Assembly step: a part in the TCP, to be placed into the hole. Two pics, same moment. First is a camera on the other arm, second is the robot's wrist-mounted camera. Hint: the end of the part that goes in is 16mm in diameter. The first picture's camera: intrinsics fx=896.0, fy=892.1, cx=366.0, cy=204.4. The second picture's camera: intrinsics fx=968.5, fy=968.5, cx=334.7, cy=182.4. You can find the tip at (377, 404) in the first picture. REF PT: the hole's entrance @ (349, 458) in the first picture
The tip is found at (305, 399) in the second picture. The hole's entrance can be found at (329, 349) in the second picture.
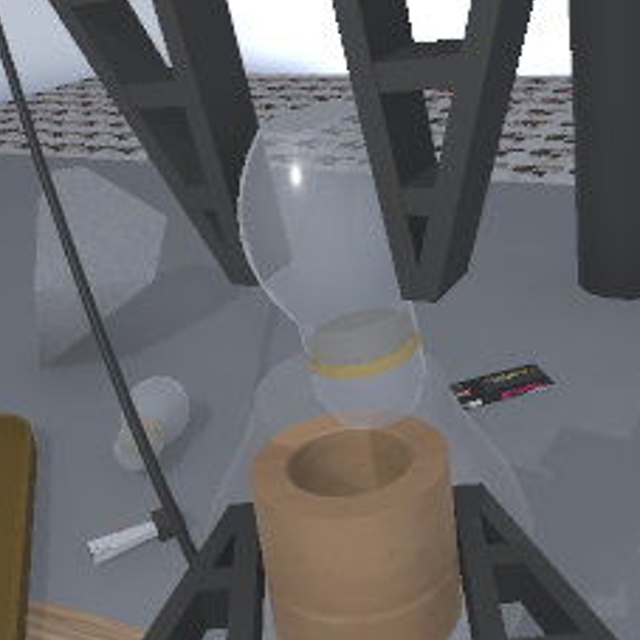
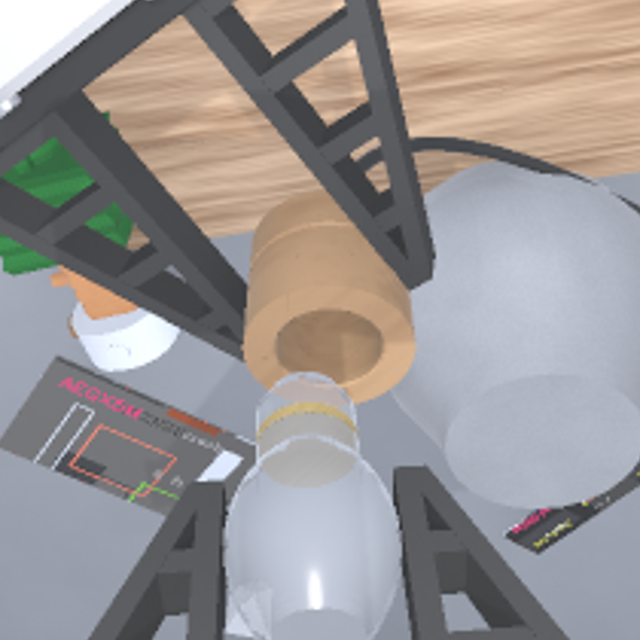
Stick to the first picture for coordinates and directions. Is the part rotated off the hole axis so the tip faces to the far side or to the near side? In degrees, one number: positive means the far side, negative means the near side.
+3
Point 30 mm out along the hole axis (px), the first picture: (325, 267)
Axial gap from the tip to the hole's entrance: 8.3 mm
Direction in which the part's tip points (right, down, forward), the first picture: [0.21, 0.92, 0.33]
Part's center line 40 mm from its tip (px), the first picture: (313, 144)
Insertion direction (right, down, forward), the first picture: [0.11, 0.96, 0.27]
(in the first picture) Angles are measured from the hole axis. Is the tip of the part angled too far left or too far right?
Too far right
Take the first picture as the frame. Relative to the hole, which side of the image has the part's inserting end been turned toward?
Right
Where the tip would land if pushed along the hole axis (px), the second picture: (305, 362)
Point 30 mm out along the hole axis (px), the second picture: (331, 502)
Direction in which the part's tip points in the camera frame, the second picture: [-0.06, -0.50, 0.87]
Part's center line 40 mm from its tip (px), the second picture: (316, 613)
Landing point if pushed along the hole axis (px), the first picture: (383, 455)
